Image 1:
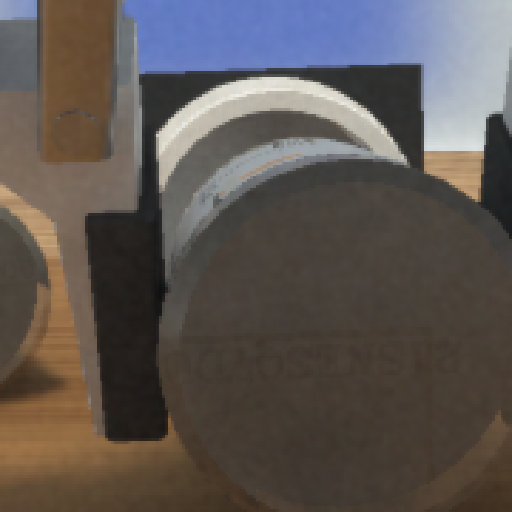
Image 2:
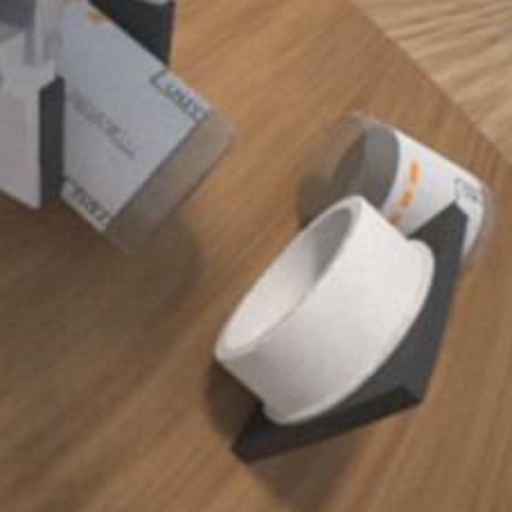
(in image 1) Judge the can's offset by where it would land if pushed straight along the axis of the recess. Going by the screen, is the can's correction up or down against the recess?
The correction is up on the screen.
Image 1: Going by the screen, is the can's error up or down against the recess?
The error is down on the screen.
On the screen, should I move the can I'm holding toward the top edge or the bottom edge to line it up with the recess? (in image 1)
top
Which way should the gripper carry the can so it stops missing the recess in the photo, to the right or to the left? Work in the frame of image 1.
It should carry it to the left.
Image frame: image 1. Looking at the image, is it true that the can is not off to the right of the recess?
No
